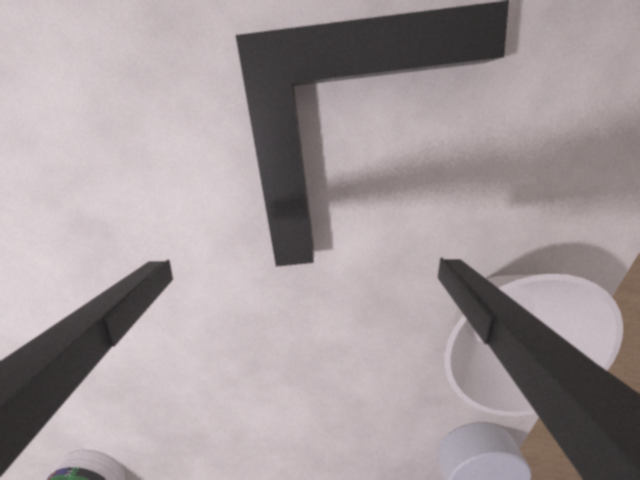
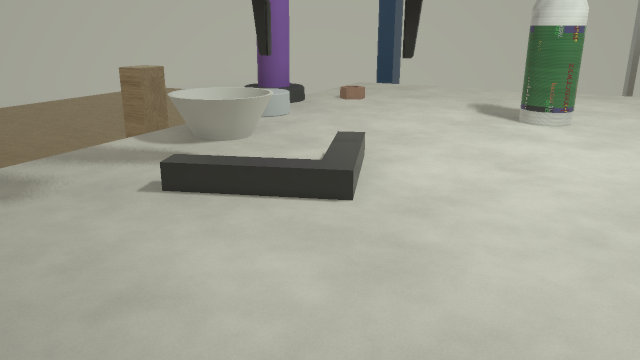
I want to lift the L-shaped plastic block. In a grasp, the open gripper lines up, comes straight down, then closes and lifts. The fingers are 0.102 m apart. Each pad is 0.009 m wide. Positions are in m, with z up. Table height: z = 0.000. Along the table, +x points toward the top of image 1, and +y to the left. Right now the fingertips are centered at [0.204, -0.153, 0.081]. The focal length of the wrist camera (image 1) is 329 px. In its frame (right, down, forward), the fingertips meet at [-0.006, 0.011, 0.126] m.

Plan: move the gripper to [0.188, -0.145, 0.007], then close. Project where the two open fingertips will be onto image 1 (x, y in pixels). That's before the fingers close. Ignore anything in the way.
[212, 240] and [379, 239]

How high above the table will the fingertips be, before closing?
0.007 m

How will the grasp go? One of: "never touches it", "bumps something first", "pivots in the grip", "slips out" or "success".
success

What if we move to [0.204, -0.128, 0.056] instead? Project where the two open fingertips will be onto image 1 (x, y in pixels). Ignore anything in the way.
[140, 245] and [364, 243]

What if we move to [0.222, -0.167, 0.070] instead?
[211, 215] and [470, 214]

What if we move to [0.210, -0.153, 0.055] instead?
[194, 231] and [420, 230]

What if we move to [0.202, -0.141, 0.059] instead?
[167, 251] and [394, 250]

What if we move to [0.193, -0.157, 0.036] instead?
[219, 250] and [413, 248]

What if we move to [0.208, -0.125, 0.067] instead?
[117, 245] and [360, 244]

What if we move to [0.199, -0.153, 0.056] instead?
[196, 255] and [417, 253]

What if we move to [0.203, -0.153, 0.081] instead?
[172, 271] and [438, 270]
